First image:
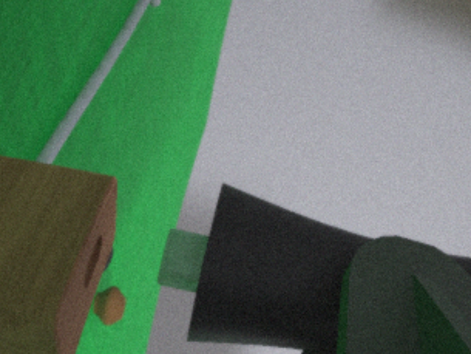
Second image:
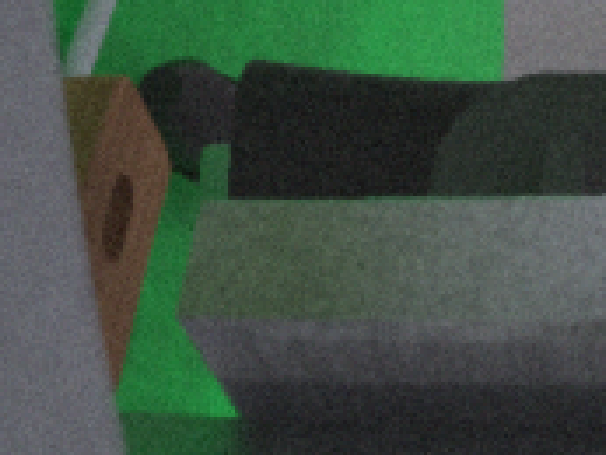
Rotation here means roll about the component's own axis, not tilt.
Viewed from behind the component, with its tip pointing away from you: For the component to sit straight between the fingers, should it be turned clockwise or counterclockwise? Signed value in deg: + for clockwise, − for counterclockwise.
25

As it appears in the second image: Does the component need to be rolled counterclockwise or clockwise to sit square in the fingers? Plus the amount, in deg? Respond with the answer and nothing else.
clockwise, 25°

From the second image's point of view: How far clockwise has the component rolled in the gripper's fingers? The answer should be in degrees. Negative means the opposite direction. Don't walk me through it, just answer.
-25

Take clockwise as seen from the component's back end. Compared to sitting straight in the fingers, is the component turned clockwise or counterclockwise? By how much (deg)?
counterclockwise, 25°
